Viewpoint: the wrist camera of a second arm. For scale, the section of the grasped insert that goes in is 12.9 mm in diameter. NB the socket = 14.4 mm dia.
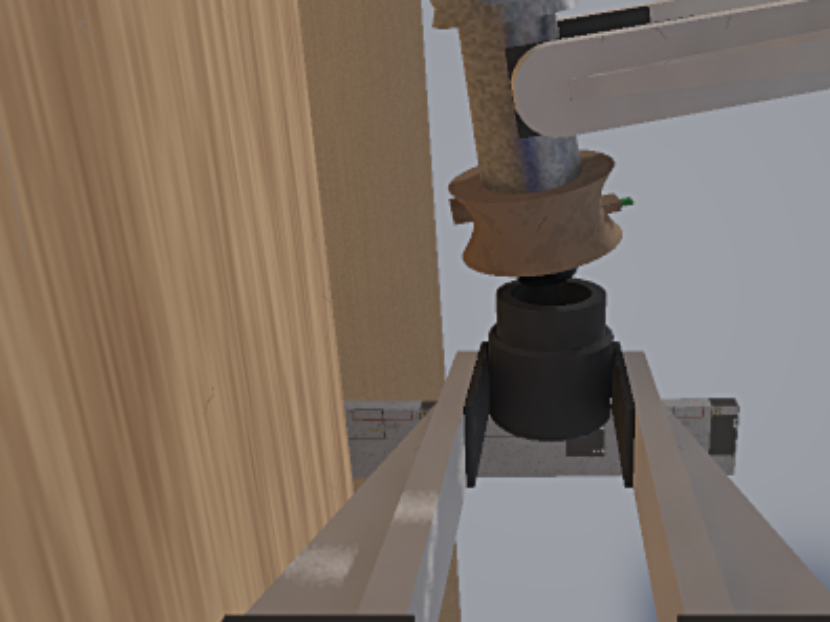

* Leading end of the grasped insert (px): (547, 273)
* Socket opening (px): (551, 292)
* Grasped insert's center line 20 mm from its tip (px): (530, 166)
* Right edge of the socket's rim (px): (591, 292)
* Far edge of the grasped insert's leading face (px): (546, 262)
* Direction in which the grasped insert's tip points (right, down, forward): [0.14, 0.90, 0.42]
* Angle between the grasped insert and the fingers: 90°
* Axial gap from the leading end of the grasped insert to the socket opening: 2.4 mm
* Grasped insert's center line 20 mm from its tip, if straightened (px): (548, 162)
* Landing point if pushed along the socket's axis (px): (547, 286)
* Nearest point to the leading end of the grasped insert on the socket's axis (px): (551, 279)

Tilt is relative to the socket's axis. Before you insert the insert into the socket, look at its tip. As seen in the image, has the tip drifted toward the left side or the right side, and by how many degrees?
The right side, 9 degrees

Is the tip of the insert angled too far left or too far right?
Too far right

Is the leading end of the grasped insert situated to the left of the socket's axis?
Yes

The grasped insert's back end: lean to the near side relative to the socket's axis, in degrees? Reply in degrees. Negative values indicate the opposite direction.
6

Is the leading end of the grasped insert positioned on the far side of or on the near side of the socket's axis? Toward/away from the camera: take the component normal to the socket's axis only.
Far side

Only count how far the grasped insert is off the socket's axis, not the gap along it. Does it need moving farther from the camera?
No.
